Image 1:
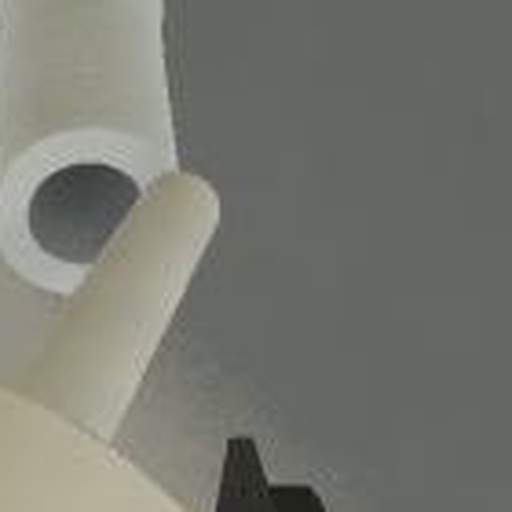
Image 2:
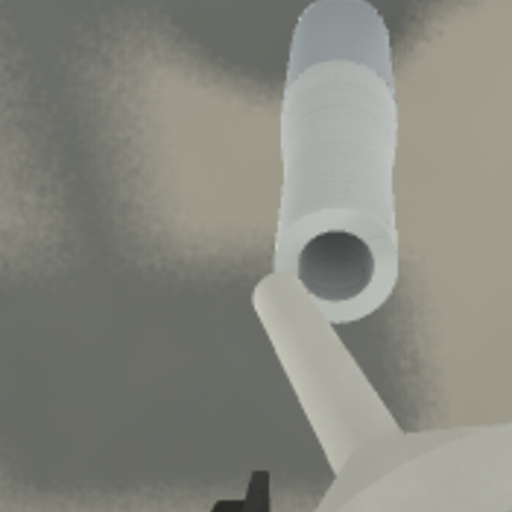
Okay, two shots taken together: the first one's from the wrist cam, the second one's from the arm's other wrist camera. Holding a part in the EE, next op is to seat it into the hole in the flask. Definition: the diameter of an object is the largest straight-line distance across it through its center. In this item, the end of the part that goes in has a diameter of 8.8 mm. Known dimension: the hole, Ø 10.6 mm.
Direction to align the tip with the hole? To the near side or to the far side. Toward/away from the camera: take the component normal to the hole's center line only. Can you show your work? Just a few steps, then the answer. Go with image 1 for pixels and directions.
Image 1: tip at (179, 208), hole at (86, 214)
Image 2: tip at (278, 294), hole at (336, 266)
Let g be the gap along the axis, d the offset away from image 1's camera, and s the offset to the right in image 1
s ≈ 8.3 mm
In image 1 it looks 0.2 mm out along the axis: 0.5 g + 0.87 d - 0.04 s = 0.2
In image 2 it looks 3.9 mm out along the axis: 0.42 g - 0.89 d + 0.2 s = 3.9
Solving: g = 3.0 mm, d = -1.1 mm
Final answer: far side

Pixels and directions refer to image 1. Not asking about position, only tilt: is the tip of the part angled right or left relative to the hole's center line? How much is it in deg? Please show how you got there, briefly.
Tip at (179, 208)
30 mm back along its center line: (82, 372)
If it were straight, that would be at (205, 409)
The difference has a component of 119.8 px left
At about 13.52 px/mm, that's 119.8 / 13.52 = 8.9 mm
Its tail end leans asin(8.9 / 30) = 17° that way, so its tip points right
Final answer: 17° right

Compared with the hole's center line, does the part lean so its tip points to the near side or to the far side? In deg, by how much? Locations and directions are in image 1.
7° to the far side
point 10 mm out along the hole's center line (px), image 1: (88, 272)
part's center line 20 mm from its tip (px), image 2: (321, 370)
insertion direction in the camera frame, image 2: [-0.10, -0.29, 0.95]
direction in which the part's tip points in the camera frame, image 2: [-0.40, -0.32, 0.86]
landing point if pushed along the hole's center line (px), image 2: (279, 285)
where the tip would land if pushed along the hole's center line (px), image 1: (177, 192)

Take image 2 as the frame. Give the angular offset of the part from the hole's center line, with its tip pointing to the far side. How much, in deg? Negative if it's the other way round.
-2

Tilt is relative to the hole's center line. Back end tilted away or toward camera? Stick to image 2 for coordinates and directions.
away
